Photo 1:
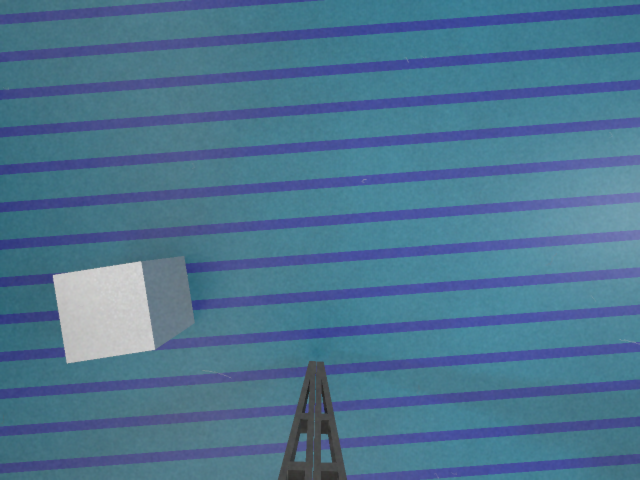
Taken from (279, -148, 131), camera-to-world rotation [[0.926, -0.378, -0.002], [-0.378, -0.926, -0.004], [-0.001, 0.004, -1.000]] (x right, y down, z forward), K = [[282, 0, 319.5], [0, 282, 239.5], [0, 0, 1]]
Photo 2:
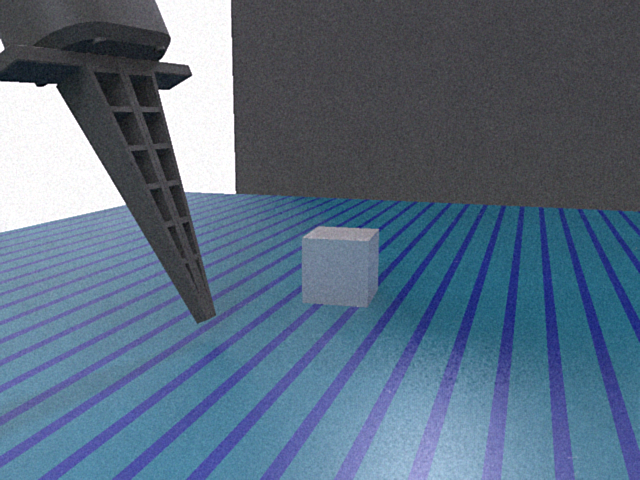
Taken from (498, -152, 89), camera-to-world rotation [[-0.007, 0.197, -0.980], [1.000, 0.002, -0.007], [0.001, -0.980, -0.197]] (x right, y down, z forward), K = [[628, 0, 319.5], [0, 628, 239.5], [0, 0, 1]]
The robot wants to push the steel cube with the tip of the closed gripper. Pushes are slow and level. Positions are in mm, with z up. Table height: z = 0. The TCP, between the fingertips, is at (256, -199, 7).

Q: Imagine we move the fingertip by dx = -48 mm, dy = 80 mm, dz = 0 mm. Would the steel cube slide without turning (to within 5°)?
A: No.

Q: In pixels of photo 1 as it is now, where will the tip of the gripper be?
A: (146, 239)

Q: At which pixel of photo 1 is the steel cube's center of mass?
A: (133, 302)

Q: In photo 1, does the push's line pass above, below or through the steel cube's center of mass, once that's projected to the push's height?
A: Above it

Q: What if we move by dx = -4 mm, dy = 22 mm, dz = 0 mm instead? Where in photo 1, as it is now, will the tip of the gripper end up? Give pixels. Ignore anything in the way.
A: (288, 323)
